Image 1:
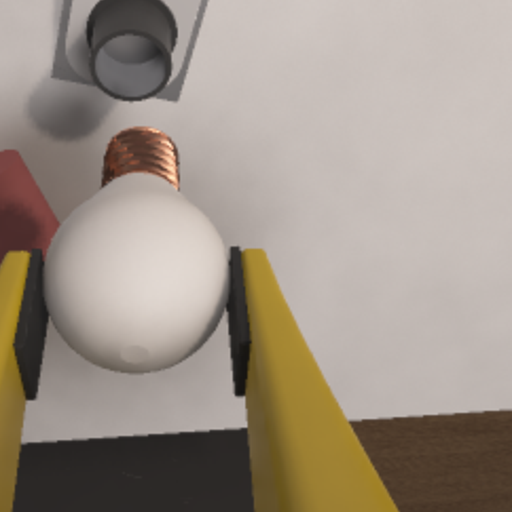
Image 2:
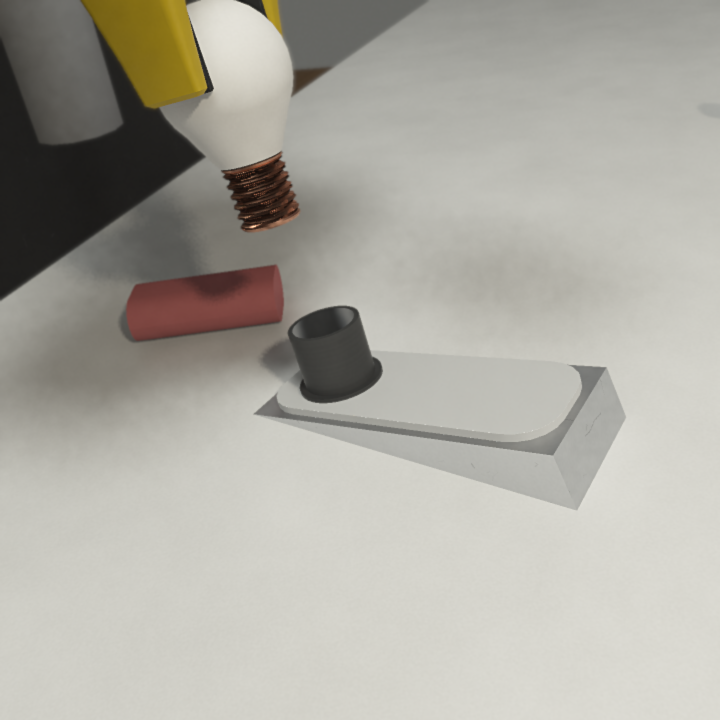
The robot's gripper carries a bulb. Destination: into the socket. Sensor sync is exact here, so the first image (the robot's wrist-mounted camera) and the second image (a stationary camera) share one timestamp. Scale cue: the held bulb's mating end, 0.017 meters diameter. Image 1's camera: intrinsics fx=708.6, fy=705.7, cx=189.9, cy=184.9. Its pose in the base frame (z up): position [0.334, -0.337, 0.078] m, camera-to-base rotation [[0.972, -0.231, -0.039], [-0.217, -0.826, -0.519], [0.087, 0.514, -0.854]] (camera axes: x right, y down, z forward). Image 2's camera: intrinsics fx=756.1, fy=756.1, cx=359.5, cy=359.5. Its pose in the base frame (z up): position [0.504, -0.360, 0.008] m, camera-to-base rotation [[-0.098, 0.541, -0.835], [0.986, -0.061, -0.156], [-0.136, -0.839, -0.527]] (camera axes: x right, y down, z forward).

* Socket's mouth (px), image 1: (130, 67)
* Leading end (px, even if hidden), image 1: (141, 154)
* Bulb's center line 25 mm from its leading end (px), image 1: (139, 231)
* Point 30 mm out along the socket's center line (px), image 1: (128, 134)
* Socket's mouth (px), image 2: (323, 322)
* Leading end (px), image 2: (271, 221)
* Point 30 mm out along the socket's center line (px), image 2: (291, 224)
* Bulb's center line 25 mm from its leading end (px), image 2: (240, 127)
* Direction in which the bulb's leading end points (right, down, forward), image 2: [0.27, 0.87, 0.42]
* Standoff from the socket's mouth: 32.5 mm
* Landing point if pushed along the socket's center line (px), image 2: (307, 328)
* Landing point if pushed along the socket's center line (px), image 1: (142, 79)
